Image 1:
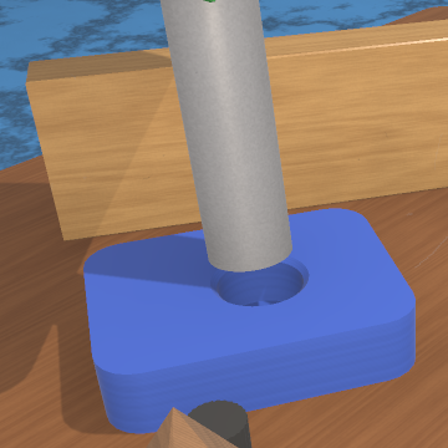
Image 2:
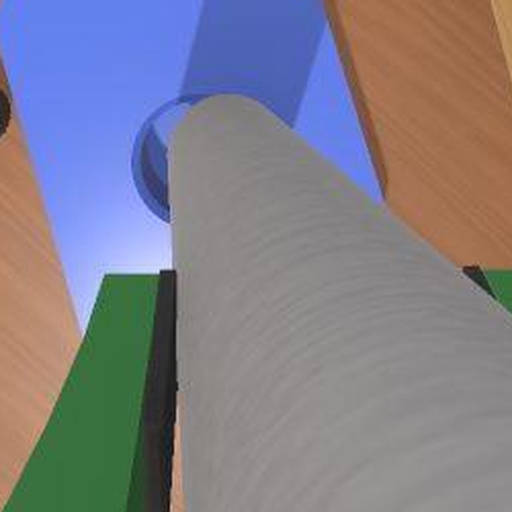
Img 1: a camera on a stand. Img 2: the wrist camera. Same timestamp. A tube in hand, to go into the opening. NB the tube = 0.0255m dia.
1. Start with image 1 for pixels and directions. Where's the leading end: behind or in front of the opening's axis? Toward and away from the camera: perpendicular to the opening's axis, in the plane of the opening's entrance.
behind
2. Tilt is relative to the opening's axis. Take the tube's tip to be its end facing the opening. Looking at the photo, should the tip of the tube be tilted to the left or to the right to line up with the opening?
To the left.
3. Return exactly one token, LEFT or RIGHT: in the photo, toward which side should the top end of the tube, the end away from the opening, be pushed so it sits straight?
RIGHT
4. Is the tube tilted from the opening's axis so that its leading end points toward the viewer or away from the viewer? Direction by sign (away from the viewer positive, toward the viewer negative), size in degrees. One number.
-5.3
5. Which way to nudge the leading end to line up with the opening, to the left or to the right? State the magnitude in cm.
right, 0.19 cm
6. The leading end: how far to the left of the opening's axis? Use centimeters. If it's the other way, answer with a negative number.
0.19
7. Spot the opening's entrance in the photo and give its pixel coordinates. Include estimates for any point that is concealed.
(259, 278)
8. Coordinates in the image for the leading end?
(250, 252)
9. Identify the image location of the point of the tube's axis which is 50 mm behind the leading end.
(224, 90)
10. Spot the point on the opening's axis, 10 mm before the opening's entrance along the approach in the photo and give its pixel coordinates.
(256, 250)
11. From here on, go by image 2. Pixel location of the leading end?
(228, 155)
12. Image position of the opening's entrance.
(199, 162)
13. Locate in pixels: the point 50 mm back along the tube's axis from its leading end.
(263, 227)
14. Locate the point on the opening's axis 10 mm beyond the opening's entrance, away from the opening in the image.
(197, 175)
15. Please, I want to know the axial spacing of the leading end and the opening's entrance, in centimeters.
0.56 cm
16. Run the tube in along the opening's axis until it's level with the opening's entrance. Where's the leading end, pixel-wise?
(227, 148)
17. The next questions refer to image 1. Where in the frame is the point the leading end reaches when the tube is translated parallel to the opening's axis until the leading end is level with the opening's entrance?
(252, 267)
